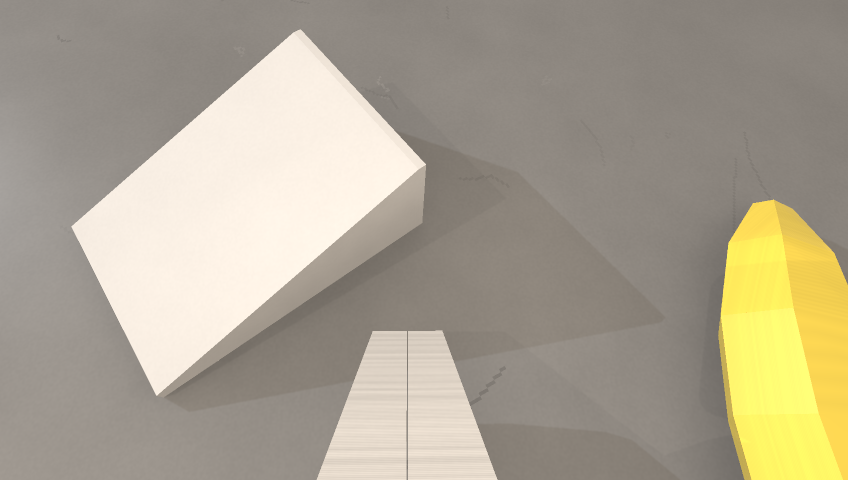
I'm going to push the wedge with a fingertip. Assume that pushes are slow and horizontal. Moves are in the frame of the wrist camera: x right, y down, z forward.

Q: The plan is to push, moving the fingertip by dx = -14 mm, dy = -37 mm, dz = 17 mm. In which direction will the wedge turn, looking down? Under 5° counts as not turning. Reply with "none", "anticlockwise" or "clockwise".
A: anticlockwise

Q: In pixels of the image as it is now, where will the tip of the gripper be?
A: (353, 183)
